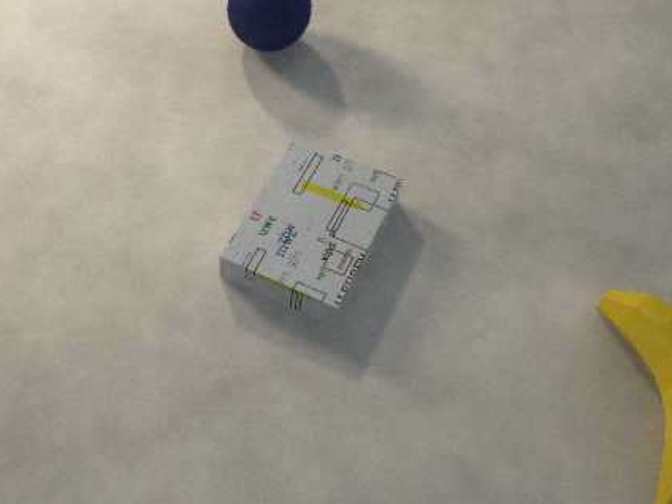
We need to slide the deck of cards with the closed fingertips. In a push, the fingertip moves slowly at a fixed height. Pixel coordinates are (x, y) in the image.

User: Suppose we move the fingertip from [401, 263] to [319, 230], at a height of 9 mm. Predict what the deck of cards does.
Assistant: It slides along with almost no turn.
